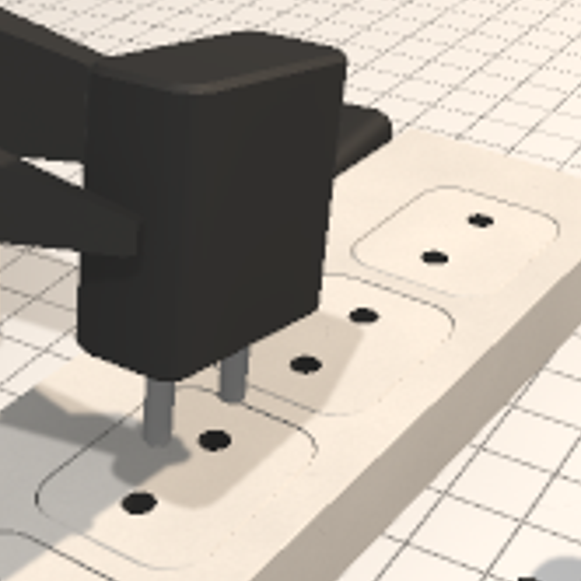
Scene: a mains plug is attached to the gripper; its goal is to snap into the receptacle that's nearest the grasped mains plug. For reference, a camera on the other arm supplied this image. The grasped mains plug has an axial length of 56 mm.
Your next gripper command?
Tilt the mains plug's top 7 deg left and 9 deg towards the camera, pivoting on its leading end. Shift the mains plug 0.0033 m left and 0.0021 m away from the camera. Then slide it straight in.

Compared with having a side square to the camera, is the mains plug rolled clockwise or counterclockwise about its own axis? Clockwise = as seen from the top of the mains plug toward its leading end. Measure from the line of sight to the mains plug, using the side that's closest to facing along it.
clockwise
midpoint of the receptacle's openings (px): (177, 470)
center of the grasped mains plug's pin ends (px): (195, 419)
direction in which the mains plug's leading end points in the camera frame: [-0.09, 0.86, 0.50]
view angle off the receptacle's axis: 51 deg
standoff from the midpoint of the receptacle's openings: 0.0114 m
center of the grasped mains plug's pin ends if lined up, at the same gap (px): (173, 412)
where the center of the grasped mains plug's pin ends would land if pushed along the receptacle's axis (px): (199, 477)
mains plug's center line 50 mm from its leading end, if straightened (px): (176, 115)
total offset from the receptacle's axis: 0.0039 m
